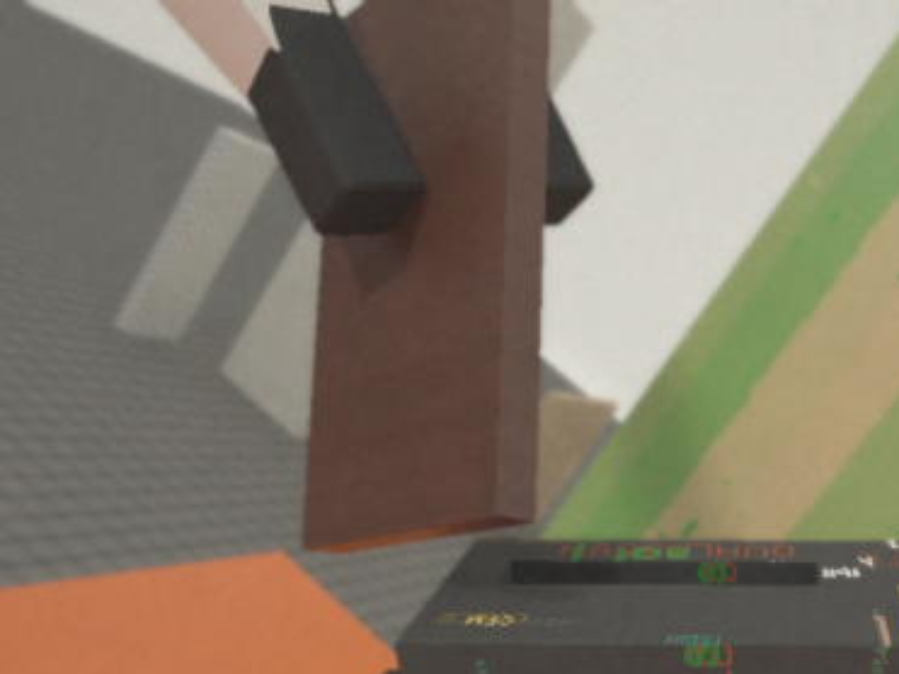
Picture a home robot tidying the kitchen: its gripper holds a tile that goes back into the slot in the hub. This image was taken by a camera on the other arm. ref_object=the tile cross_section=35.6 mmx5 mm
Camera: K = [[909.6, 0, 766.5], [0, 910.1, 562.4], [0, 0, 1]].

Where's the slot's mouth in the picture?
[661, 572]

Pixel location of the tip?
[408, 537]

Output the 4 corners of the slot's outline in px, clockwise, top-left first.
[510, 560], [817, 562], [820, 585], [495, 583]

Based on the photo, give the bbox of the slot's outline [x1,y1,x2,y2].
[495, 560, 820, 585]

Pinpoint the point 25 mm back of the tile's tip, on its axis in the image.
[419, 318]

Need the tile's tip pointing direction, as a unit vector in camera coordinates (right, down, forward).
[0.01, 0.99, -0.13]

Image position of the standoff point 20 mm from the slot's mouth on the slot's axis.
[654, 407]

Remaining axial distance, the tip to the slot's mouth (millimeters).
7.1 mm

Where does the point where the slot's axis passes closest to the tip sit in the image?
[658, 516]

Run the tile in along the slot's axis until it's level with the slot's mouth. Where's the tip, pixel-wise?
[417, 596]

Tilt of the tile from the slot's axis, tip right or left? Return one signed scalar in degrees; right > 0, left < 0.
-7

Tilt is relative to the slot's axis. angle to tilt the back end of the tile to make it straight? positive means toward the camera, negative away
+30°

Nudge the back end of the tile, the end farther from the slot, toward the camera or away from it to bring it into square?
Toward the camera

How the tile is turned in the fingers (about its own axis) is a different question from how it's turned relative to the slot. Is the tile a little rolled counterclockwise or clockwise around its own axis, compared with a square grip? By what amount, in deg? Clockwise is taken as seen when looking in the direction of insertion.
Counterclockwise, 4°

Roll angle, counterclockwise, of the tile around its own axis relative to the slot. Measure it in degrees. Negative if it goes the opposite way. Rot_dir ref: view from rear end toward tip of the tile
-36

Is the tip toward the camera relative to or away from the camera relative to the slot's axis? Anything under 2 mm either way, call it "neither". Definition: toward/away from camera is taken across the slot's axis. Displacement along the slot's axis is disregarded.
neither

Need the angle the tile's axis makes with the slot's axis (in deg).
31°
